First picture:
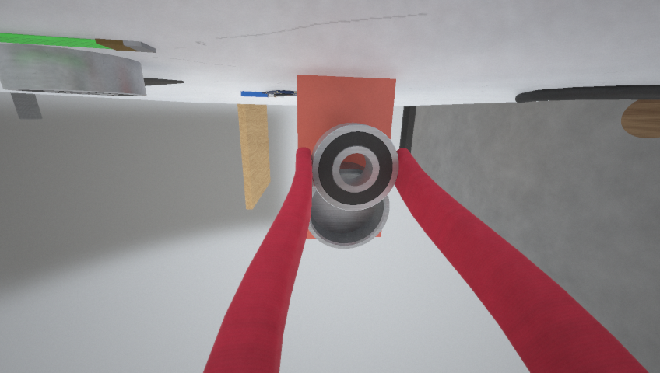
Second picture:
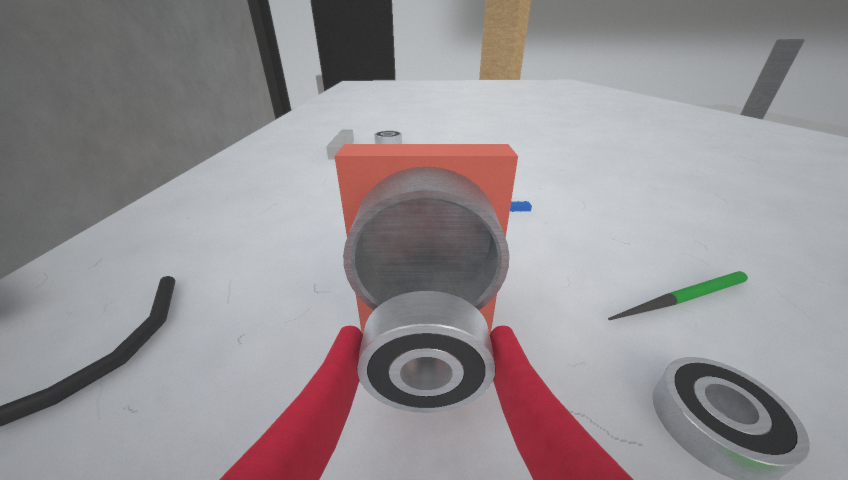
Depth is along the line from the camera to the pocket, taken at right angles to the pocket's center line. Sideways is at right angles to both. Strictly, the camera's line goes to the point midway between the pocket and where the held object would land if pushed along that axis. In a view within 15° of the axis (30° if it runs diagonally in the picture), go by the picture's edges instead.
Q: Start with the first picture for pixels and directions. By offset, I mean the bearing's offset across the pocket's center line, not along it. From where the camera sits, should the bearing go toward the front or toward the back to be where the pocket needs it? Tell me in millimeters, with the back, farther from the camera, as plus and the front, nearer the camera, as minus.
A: +21 mm

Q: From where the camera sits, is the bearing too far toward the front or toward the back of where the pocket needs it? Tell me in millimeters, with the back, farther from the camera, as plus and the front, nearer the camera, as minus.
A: -21 mm

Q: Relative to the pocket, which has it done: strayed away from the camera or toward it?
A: toward

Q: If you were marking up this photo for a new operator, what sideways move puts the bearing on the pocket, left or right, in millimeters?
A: Left, 12 mm

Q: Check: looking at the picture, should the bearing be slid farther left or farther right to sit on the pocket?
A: Farther left
